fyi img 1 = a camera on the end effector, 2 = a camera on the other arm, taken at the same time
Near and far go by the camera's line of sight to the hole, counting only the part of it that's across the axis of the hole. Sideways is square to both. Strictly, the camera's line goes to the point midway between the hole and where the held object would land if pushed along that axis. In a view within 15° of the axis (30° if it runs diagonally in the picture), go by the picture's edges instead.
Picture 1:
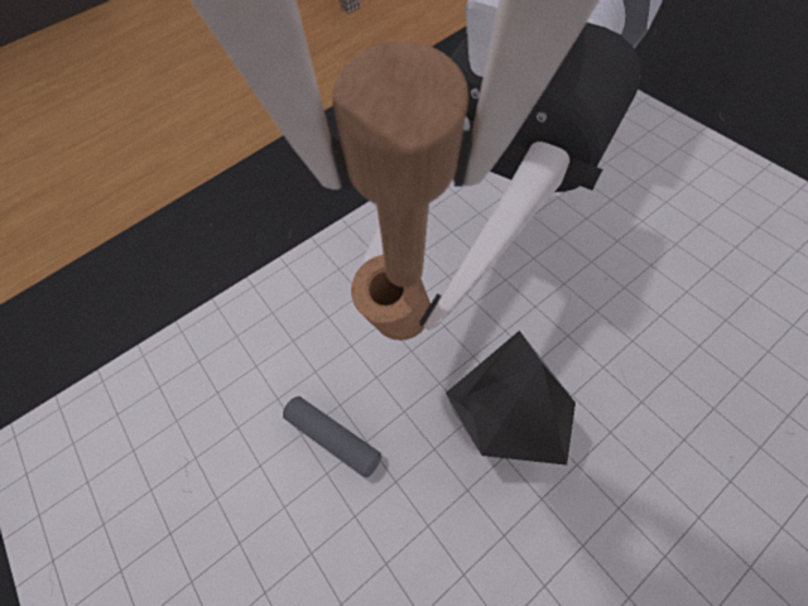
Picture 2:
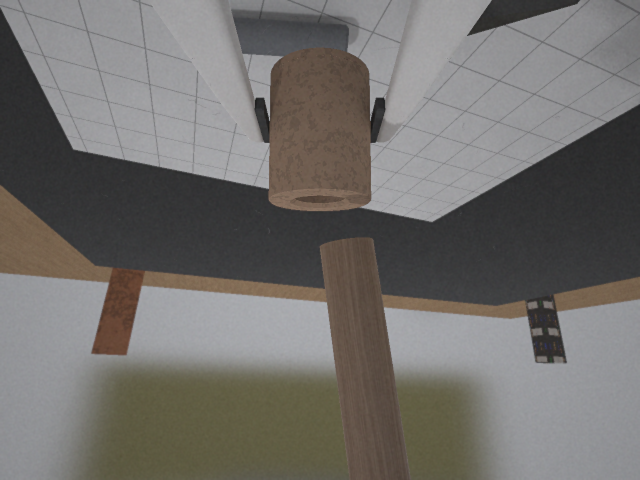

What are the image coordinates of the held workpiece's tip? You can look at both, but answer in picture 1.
x=404, y=269
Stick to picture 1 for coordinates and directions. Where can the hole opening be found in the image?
x=385, y=287
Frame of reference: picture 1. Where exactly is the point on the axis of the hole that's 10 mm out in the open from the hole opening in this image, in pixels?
x=380, y=279
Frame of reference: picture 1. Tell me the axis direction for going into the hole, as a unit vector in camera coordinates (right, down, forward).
[0.16, 0.27, 0.95]
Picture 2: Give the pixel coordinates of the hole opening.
x=319, y=202
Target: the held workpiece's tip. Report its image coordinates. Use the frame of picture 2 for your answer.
x=346, y=243
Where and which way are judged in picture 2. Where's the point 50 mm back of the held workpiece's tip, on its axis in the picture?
x=376, y=452
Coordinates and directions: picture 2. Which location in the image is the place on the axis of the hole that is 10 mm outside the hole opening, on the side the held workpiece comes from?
x=319, y=237
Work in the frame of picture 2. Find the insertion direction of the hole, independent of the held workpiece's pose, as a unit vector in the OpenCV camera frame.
[0.00, -1.00, 0.09]
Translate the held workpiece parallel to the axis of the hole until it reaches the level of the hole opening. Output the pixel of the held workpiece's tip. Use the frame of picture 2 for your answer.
x=345, y=196
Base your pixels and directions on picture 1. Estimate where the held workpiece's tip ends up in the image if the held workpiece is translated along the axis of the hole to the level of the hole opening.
x=409, y=279
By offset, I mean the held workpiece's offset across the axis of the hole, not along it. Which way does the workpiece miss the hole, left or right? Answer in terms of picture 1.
right
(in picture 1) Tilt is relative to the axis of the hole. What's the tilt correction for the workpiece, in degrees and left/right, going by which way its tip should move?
8° right
